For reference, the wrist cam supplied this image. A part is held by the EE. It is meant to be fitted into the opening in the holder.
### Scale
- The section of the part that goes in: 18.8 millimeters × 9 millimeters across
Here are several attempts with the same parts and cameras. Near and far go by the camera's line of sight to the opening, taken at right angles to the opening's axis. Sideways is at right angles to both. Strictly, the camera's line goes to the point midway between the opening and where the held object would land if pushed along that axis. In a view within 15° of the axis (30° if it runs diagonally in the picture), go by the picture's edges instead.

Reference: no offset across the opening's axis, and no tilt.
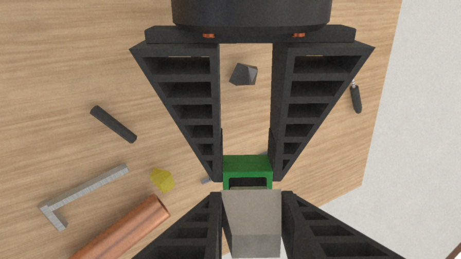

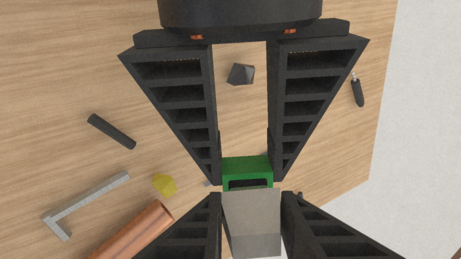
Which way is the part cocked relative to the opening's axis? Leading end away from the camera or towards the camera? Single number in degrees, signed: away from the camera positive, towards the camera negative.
0
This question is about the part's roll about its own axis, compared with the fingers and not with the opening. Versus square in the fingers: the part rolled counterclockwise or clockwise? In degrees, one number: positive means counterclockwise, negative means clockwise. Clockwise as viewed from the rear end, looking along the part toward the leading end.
5
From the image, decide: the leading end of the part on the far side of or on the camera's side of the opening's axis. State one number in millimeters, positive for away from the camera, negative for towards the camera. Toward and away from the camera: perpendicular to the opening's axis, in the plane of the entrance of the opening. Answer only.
0.5
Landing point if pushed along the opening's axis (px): [248, 188]
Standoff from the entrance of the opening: 5.0 mm

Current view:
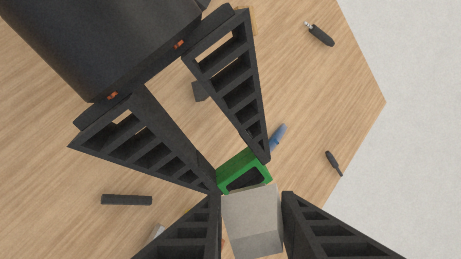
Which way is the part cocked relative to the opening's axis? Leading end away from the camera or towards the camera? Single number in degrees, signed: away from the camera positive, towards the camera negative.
-2
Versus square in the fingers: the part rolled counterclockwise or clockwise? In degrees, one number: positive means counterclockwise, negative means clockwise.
14
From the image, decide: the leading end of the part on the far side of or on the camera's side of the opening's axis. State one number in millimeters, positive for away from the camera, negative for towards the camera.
0.3
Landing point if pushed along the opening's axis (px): [245, 183]
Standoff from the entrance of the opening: 11.8 mm

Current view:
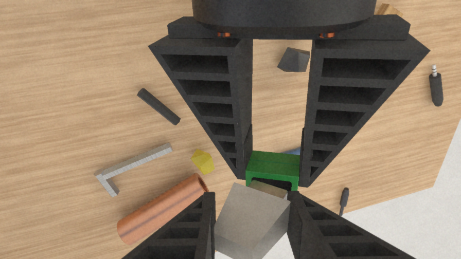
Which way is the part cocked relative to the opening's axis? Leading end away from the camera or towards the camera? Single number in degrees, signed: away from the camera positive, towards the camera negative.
-9
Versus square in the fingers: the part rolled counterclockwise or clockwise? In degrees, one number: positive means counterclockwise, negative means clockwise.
4
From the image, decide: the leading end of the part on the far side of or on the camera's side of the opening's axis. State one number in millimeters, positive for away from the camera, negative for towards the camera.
-0.5
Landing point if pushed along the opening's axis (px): [270, 186]
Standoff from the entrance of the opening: 4.0 mm

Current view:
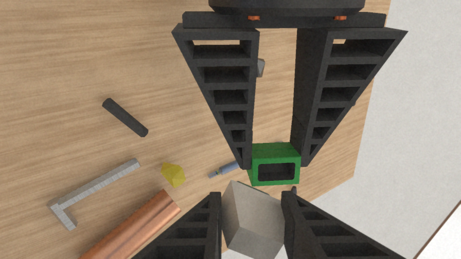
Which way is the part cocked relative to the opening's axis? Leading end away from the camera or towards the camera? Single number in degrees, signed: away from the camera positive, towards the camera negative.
2
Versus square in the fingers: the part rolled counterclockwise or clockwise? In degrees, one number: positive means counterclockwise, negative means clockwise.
-26
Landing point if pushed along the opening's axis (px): [246, 184]
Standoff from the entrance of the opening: 10.3 mm

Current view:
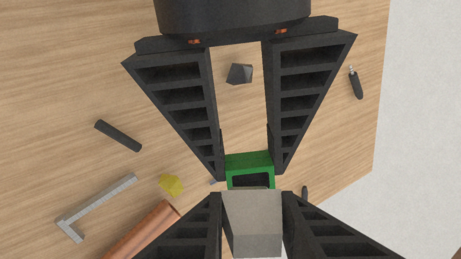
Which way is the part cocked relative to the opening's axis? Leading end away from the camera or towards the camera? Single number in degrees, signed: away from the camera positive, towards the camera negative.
0
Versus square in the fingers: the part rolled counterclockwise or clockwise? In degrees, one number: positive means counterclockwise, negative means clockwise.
0
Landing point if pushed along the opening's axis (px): [246, 182]
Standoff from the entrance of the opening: 11.8 mm

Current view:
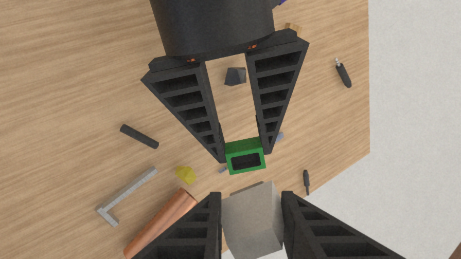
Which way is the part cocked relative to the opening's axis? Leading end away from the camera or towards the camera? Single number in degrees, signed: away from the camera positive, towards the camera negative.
0
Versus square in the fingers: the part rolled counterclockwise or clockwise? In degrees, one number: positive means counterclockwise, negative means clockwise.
24
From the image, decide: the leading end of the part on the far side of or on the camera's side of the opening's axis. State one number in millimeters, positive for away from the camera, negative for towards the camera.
-7.8
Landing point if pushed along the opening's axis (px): [244, 151]
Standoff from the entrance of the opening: 54.7 mm

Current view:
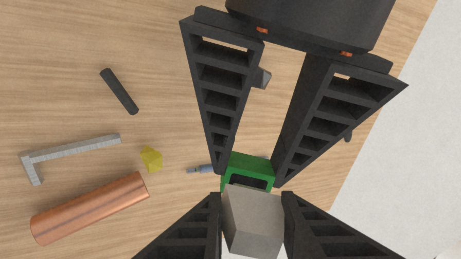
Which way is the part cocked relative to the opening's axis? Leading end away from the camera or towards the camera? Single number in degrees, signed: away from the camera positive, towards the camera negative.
0
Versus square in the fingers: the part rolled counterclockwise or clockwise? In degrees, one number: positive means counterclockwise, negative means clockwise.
-15
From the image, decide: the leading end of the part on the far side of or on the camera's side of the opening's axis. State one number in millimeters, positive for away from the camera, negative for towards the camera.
0.0
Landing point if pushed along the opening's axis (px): [247, 185]
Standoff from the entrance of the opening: 8.7 mm
